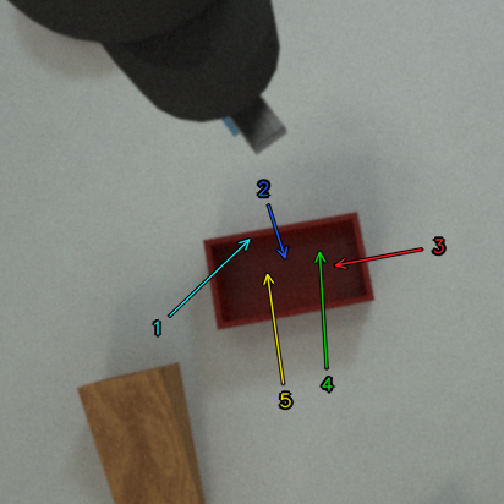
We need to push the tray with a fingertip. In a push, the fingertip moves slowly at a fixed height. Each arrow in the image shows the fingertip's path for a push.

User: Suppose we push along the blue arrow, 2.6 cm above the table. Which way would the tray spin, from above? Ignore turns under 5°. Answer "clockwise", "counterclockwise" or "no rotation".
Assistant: no rotation
